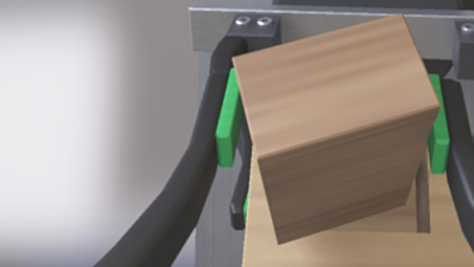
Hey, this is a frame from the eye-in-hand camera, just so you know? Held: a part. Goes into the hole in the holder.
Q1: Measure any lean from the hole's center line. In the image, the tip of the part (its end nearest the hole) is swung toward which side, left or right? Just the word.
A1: left

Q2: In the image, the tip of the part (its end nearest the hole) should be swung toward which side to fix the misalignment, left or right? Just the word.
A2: right

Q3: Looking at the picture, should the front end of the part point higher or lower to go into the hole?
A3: higher

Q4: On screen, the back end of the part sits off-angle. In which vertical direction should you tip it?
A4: Down

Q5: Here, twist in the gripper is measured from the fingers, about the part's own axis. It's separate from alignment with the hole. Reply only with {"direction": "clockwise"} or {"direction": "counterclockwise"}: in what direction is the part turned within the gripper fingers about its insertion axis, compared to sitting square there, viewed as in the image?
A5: {"direction": "counterclockwise"}

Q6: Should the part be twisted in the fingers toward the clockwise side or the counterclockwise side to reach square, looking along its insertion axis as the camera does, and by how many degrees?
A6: the clockwise side, 18.6 degrees

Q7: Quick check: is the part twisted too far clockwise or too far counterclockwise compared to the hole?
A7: counterclockwise

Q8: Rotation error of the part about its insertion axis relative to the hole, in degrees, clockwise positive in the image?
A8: -18.6

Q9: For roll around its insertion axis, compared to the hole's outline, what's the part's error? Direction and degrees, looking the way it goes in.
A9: Counterclockwise 18.6°

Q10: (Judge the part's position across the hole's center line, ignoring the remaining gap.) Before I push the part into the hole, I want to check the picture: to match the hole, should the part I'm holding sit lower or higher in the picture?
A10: higher

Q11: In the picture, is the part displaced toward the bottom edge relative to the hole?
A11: Yes

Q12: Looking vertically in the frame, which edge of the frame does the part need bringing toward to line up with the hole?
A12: The top edge

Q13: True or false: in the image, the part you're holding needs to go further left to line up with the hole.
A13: False
